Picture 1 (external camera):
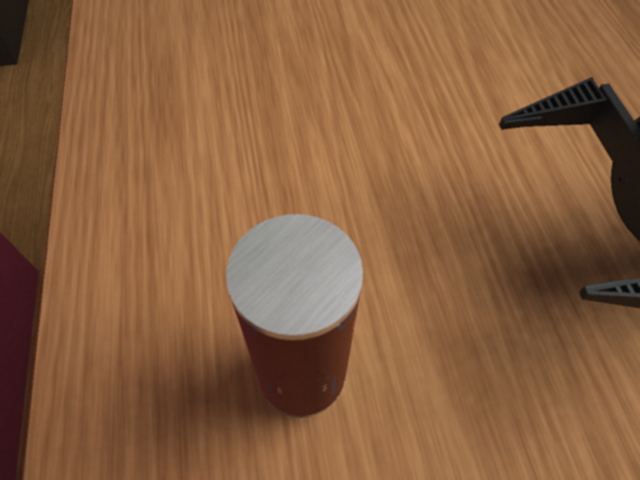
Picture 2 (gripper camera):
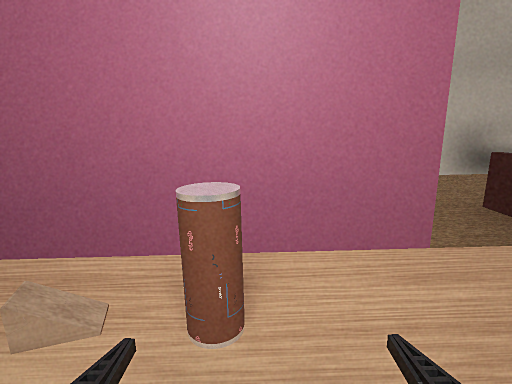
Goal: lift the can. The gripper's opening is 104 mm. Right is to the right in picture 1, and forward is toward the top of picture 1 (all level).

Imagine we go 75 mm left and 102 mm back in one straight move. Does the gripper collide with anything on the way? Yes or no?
No
